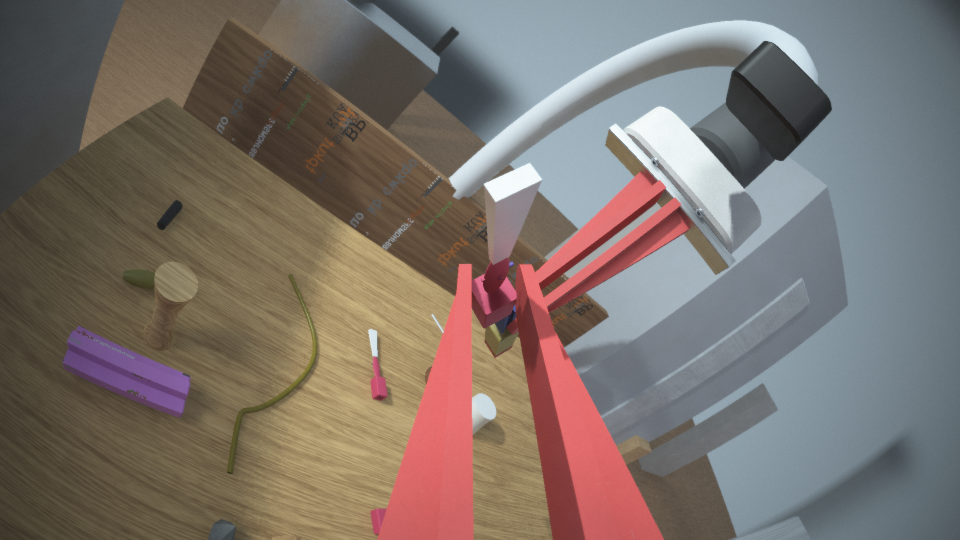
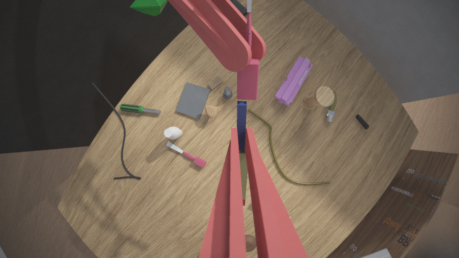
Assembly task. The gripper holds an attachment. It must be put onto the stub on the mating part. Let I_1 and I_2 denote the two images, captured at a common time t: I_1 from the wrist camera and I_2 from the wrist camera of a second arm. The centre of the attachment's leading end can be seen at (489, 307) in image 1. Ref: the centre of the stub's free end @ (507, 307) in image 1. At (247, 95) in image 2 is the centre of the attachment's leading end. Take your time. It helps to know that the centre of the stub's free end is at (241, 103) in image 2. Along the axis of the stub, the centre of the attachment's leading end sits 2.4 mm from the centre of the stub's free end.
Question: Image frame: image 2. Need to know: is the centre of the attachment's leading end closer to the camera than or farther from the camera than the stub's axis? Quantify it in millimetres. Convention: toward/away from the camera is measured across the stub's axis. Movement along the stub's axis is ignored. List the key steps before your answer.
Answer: Image 2: leading end at (247, 95), stub at (241, 103)
Image 1: leading end at (489, 307), stub at (507, 307)
Let g be the gap along the axis, d the offset away from image 2's camera, and s the offset to the right in image 2
s ≈ 3.2 mm
In image 2 it looks 5.1 mm out along the axis: 0.89 g + 0.45 d - 0.01 s = 5.1
In image 1 it looks -1.8 mm out along the axis: 0.24 g - 0.69 d + 0.69 s = -1.8
Solving: g = 2.4 mm, d = 6.6 mm
Final answer: Farther, 6.6 mm

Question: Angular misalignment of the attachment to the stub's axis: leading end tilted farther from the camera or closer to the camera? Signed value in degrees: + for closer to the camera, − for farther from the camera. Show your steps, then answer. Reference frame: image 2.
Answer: If it were straight, the attachment would be seen about 66° from end-on
It's seen about 64° from end-on
Its back end leans 66 - 64 = 2° closer to the camera, so its leading end points farther from the camera
Final answer: -2

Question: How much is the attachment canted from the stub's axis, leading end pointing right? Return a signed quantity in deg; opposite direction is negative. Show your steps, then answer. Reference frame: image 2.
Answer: Leading end at (247, 95)
50 mm back along its center line: (249, 19)
If it were straight, that would be at (248, 19)
The difference has a component of 0.1 px right
At about 1.74 px/mm, that's 0.1 / 1.74 = 0.1 mm
Its back end leans asin(0.1 / 50) = 0° that way
Final answer: 0

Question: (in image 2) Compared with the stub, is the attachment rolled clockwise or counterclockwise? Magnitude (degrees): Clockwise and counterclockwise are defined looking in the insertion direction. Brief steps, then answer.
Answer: Across its leading end, its midline runs from (237, 95) to (256, 96)
Matched to the stub, that would run from (237, 95) to (256, 95)
So it's rolled about 2° clockwise
Final answer: Clockwise, 2°

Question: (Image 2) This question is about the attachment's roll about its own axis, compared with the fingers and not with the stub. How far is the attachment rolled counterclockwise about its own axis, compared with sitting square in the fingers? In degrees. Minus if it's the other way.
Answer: +29
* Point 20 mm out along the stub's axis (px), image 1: (511, 294)
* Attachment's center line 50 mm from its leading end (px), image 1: (498, 263)
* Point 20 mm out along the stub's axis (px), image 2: (242, 73)
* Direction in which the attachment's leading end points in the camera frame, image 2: [0.01, 0.81, 0.59]
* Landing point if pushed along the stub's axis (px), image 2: (246, 98)
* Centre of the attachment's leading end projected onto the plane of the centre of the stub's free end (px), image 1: (489, 309)
